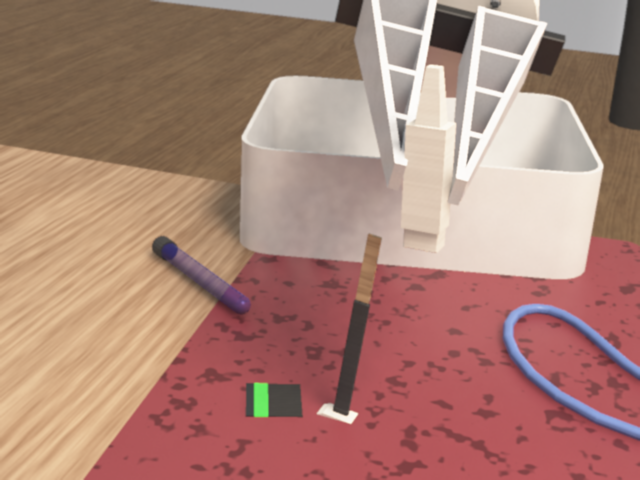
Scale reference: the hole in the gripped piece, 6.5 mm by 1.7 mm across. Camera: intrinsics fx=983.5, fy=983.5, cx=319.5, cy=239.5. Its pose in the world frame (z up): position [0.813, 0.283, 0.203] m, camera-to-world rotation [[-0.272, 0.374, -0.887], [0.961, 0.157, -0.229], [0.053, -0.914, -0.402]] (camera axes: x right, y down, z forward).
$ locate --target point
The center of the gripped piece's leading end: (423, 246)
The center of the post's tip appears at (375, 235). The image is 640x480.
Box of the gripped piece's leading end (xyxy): [402, 239, 444, 253]
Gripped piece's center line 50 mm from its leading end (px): (431, 121)
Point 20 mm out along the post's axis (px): (383, 191)
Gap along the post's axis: 7 mm
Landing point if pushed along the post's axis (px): (420, 261)
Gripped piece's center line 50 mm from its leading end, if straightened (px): (450, 126)
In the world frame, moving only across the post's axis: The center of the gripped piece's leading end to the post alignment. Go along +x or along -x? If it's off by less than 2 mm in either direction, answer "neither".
-x
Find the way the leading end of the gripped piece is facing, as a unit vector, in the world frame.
[0.02, 0.04, -1.00]
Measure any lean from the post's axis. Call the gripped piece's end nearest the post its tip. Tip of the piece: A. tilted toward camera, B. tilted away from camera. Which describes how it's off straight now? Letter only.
A
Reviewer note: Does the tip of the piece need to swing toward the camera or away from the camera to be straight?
The tip needs to swing 3° away from the camera.
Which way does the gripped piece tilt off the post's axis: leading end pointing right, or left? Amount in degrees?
Right, 8°
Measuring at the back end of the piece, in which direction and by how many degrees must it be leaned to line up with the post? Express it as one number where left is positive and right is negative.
-8°
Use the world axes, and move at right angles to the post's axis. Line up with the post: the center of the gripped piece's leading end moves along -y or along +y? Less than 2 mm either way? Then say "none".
-y
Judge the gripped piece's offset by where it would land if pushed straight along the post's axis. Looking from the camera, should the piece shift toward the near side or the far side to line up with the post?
Far side
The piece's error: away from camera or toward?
Toward the camera.
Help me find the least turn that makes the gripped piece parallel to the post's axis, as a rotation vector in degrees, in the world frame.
[-8, 2, 0]
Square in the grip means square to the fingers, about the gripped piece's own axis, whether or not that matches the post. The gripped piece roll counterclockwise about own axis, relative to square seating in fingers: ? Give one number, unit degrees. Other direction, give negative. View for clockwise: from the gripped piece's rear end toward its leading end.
-20
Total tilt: 9°
